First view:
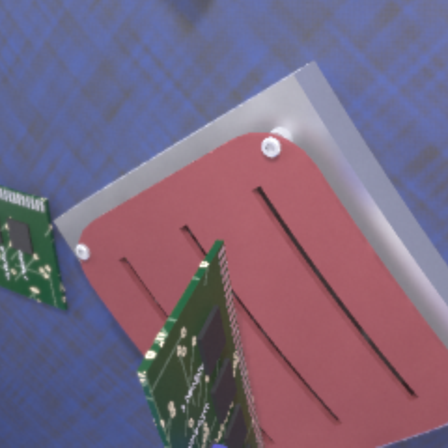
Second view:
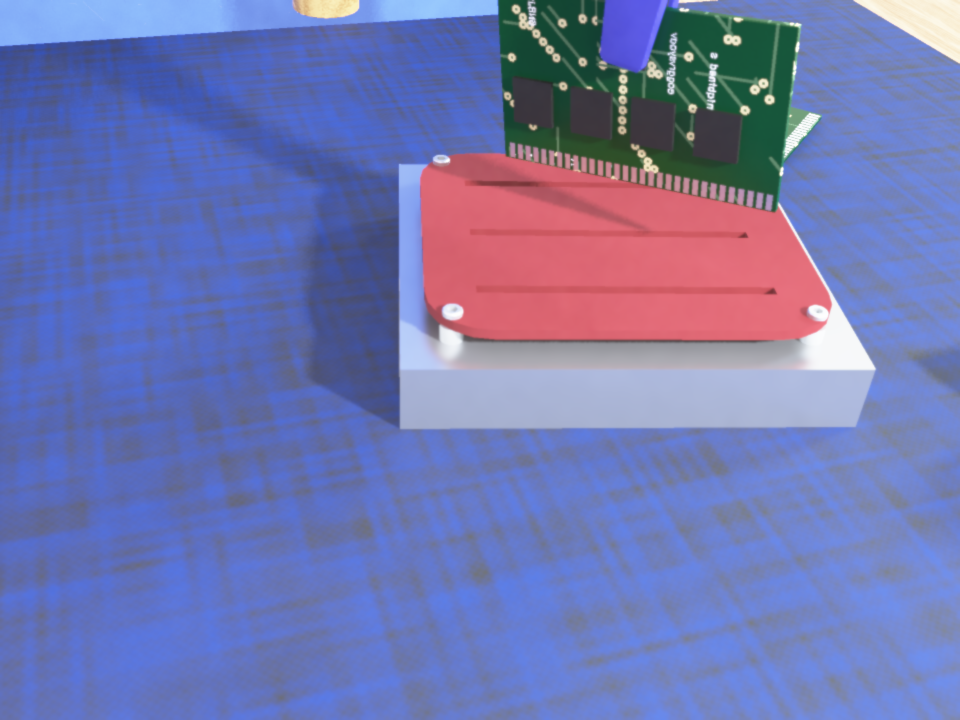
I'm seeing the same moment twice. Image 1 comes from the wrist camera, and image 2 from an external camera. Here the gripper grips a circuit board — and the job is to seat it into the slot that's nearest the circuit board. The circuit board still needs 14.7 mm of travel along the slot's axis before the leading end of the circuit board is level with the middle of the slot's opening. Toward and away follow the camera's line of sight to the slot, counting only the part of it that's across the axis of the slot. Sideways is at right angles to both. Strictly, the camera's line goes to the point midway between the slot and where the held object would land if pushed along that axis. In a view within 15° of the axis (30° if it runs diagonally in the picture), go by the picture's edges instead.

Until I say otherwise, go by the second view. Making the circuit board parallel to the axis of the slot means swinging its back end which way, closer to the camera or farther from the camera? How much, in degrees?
farther, 2°

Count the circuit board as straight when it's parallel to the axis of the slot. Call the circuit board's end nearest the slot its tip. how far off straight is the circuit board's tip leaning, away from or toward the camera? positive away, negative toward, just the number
+2°

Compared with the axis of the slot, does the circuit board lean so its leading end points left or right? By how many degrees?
right, 6°

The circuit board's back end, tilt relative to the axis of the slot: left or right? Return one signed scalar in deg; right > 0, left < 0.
-6

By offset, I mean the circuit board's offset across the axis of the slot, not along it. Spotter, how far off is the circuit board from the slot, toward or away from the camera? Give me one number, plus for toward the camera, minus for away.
+1.9 mm

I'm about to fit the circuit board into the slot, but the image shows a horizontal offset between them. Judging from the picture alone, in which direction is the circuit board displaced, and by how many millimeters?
Right, 3.6 mm.

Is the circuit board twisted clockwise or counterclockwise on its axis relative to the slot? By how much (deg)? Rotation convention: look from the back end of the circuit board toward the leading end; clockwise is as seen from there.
clockwise, 33°

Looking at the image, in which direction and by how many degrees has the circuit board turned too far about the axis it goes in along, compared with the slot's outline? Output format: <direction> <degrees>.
clockwise 33
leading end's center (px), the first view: (241, 356)
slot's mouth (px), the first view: (261, 334)
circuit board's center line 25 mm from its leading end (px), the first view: (208, 437)
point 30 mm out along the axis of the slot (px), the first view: (216, 412)
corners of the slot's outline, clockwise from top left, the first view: (179, 228), (186, 224), (342, 423), (334, 426)
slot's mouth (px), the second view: (610, 233)
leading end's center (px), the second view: (634, 181)
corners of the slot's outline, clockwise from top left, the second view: (470, 228), (745, 231), (748, 237), (470, 235)
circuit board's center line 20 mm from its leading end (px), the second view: (636, 96)
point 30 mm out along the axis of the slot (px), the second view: (627, 111)
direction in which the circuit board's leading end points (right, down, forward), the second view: [0.06, 0.78, 0.62]
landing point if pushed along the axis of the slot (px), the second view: (625, 239)
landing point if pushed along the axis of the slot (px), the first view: (262, 321)
